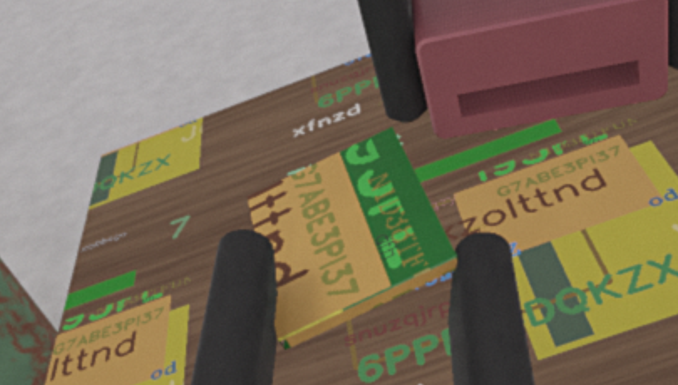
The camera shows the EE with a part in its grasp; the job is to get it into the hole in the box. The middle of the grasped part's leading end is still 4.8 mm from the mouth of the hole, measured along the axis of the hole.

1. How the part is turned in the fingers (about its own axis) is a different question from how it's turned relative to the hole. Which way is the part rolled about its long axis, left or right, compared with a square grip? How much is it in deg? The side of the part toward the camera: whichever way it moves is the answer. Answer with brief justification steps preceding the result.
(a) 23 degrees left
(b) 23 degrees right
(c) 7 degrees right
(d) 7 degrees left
Across its leading end, its midline runs from (250, 200) to (394, 131)
Square in the fingers, that would run from (241, 175) to (399, 157)
So it's rolled about 23° left
So: a

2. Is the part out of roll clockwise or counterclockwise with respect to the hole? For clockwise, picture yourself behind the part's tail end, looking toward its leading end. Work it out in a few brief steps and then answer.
Across its leading end, its midline runs from (250, 200) to (394, 131)
Matched to the hole, that would run from (245, 191) to (397, 141)
So it's rolled about 9° counterclockwise
So: Counterclockwise

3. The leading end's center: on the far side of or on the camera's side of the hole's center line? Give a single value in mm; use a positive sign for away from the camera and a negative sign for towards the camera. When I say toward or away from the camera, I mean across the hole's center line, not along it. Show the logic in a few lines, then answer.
Leading end at (321, 166), hole at (547, 89)
Gap along the axis ≈ 4.8 mm
Pushed straight in, it lands at (322, 146)
Its miss has a component of 28.8 px away from the camera
Scale that way ≈ 5.39 px/mm
Offset = 28.8 / 5.39 = 5.3 mm
So: +5.3

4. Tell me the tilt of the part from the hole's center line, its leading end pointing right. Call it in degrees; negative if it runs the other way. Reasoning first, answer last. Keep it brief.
Leading end at (321, 166)
30 mm back along its center line: (366, 293)
If it were straight, that would be at (316, 318)
The difference has a component of 53.5 px right
At about 8.01 px/mm, that's 53.5 / 8.01 = 6.7 mm
Its tail end leans asin(6.7 / 30) = 13° that way, so its leading end points left
So: -13

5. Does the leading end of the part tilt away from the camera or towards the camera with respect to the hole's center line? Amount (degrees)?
5 degrees away
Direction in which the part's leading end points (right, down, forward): [-0.22, -0.56, 0.80]
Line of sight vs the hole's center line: 36 degrees
